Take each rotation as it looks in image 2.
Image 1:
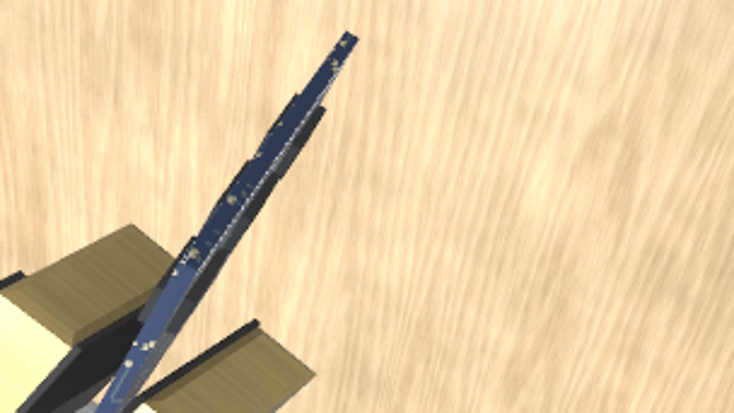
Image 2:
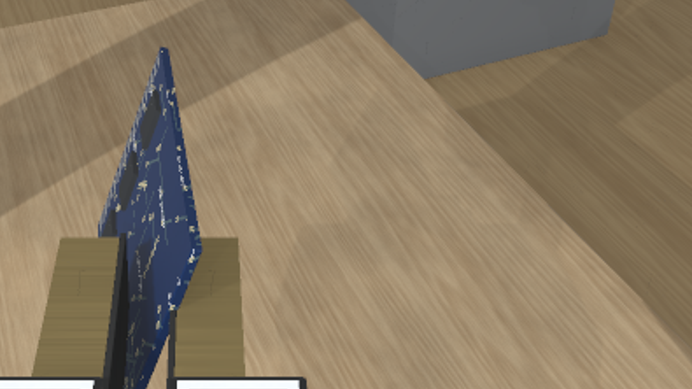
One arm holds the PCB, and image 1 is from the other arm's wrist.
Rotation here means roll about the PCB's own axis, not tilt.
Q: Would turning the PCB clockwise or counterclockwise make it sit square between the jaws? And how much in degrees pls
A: counterclockwise, 18 degrees
